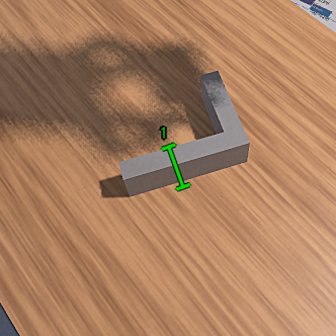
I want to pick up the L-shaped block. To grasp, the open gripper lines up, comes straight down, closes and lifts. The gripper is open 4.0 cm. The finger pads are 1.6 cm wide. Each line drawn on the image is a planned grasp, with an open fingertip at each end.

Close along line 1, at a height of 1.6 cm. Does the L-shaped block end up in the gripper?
Yes
